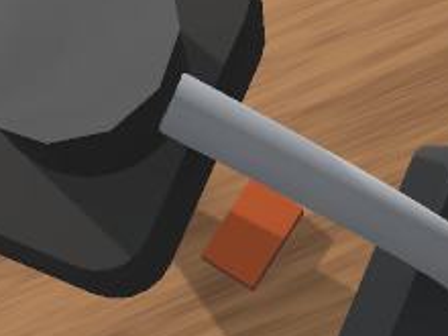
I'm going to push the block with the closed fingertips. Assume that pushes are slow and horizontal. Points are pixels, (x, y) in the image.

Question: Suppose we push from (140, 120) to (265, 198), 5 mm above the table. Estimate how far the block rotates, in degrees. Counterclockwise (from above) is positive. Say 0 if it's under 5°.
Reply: -38
